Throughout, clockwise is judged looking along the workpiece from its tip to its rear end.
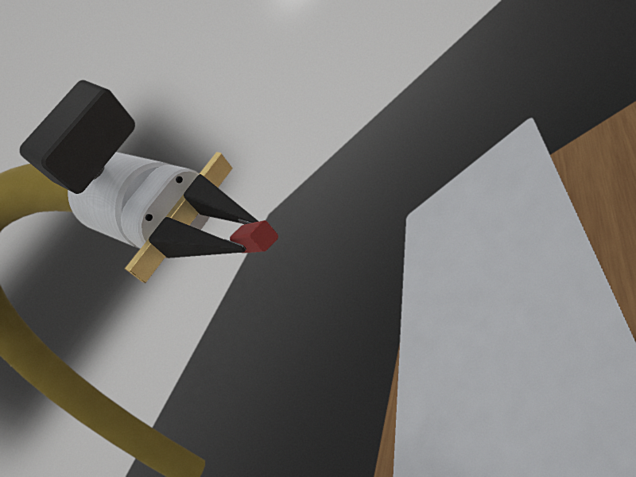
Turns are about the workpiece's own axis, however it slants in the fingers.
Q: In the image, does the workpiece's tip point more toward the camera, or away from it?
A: Toward

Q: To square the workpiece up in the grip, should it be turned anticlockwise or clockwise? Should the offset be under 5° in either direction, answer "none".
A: Anticlockwise
